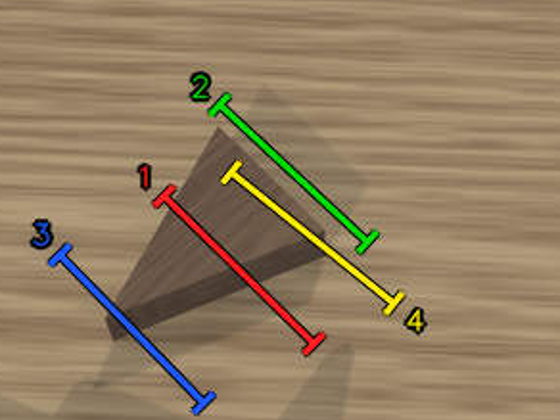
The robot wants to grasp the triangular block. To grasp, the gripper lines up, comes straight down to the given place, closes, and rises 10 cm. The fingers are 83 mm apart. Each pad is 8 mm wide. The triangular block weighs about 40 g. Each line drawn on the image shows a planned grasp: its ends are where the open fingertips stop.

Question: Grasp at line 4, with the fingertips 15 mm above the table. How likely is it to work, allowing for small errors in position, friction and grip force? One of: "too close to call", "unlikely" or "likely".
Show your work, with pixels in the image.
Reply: Open fingertips: (231, 172) and (393, 303)
Way in: a finger hits the triangular block at (220, 165).
Answer: unlikely
